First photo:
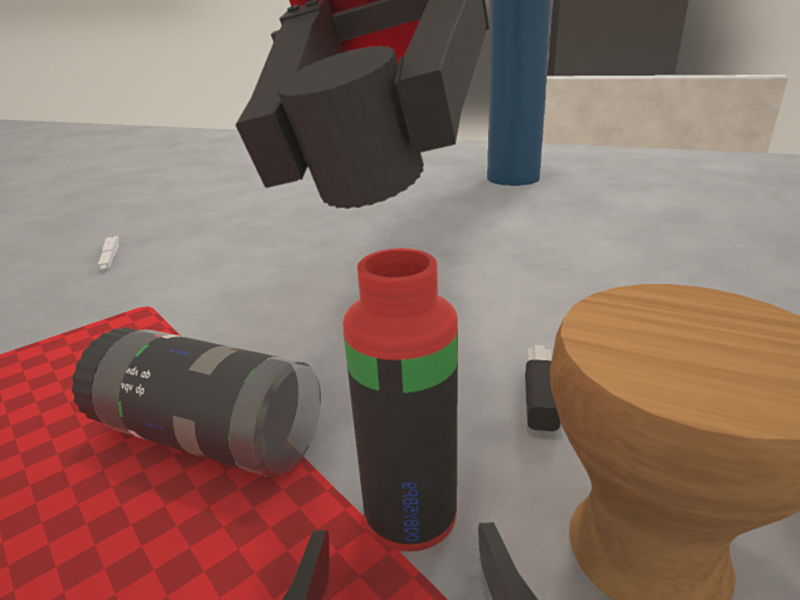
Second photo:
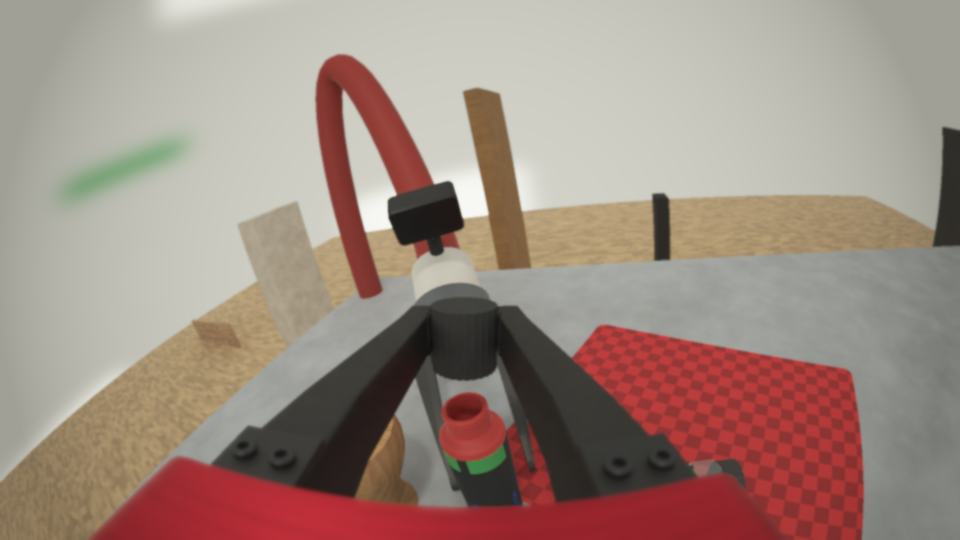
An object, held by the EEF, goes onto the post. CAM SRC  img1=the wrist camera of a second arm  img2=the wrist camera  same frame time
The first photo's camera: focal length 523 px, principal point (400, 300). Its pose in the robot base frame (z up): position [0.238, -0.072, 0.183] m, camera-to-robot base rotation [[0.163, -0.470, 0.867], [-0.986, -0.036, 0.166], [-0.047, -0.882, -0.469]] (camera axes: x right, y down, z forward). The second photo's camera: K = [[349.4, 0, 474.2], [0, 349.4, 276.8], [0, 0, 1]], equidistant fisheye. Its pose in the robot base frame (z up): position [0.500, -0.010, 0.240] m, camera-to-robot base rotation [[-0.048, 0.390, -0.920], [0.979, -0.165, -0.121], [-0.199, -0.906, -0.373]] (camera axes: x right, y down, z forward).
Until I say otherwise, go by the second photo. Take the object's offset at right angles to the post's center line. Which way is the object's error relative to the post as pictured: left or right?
Right

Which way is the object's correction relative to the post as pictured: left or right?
Left

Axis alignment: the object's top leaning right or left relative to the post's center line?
Right

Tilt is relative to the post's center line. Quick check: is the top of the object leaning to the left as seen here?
No.

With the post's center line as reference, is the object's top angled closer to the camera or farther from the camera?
Farther

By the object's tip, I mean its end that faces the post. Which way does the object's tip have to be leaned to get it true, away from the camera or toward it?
Away
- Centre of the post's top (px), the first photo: (397, 263)
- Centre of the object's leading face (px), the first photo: (371, 179)
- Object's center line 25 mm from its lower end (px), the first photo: (340, 86)
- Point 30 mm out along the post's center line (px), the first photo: (391, 158)
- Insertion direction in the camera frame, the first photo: [0.05, 0.88, 0.47]
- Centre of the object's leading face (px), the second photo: (464, 366)
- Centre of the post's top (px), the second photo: (464, 407)
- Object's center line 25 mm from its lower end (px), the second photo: (464, 313)
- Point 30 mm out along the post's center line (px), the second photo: (449, 359)
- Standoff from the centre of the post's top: 25 mm
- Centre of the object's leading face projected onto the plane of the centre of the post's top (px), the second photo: (475, 405)
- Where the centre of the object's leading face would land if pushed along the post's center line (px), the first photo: (377, 263)

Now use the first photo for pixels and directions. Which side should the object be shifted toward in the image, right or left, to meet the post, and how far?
Right, 6 mm

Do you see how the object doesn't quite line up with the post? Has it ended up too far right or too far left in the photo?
It's ended up too far left.
